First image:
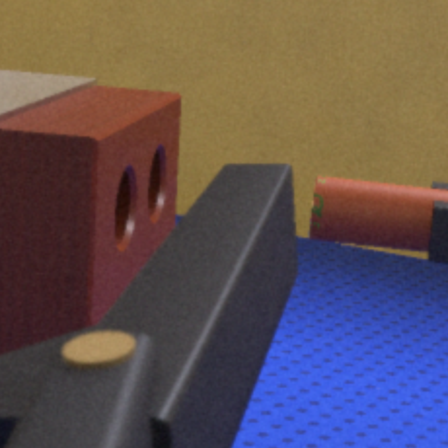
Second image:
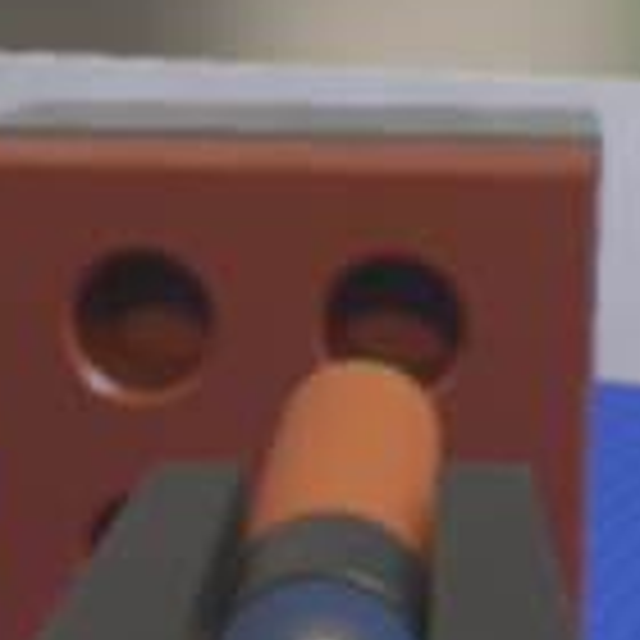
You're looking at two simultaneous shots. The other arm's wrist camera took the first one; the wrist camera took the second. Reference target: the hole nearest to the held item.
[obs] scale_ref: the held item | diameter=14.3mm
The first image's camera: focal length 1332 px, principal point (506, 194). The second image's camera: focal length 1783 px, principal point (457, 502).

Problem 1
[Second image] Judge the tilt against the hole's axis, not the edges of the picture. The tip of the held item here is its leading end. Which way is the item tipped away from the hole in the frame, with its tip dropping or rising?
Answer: rising

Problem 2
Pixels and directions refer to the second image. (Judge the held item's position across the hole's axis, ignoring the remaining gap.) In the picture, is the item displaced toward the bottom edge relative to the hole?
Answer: Yes

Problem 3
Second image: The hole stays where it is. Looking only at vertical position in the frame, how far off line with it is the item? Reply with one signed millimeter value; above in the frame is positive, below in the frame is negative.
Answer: -2.3 mm

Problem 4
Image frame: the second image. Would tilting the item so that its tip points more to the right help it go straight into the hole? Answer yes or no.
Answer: yes

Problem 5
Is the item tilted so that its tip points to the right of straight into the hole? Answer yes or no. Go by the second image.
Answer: no
